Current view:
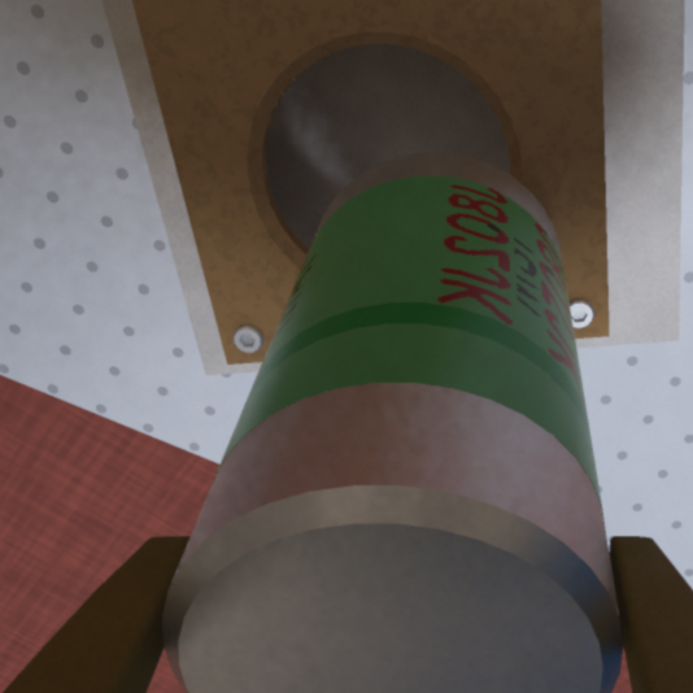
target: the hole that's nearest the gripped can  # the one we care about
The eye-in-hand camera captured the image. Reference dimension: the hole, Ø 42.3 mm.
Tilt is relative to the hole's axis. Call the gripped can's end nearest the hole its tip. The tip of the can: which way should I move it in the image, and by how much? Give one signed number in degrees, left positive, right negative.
-2°
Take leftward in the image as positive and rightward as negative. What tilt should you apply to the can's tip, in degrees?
-2°
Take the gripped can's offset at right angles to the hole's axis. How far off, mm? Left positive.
-12.4 mm
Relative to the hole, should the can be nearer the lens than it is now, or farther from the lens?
Nearer
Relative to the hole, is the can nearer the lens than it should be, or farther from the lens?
Farther
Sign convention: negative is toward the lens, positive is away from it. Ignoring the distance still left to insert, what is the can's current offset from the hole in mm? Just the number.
9.1
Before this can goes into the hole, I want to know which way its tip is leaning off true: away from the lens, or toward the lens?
Toward the lens
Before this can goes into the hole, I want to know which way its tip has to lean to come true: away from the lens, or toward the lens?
Away from the lens
